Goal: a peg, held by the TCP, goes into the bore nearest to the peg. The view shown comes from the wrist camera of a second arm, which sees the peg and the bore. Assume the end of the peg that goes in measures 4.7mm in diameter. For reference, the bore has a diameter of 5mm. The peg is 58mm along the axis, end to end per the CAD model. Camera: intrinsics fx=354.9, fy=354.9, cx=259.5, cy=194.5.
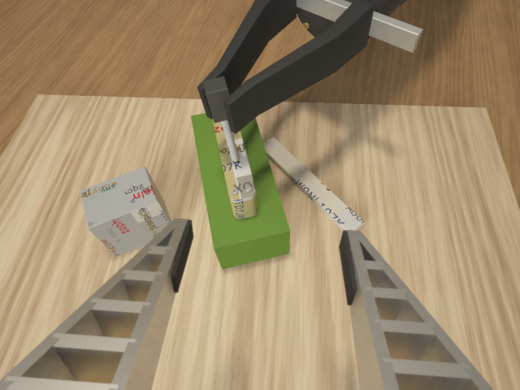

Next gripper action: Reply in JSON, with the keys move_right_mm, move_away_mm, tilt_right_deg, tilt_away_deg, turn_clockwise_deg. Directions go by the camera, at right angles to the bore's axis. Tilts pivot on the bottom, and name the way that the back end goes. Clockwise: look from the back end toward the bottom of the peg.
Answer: {"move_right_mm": 0.1, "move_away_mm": 0.1, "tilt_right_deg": 4, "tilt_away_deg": -6, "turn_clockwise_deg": 0}

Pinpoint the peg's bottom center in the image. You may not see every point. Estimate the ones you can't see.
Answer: (235, 159)

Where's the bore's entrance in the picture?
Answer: (235, 160)

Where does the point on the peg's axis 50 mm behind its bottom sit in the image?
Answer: (218, 96)

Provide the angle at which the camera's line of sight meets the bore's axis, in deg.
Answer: 38°

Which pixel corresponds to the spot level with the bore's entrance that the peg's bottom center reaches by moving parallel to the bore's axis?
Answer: (235, 160)

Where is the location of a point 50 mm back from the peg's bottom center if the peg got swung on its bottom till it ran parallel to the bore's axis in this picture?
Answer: (225, 102)
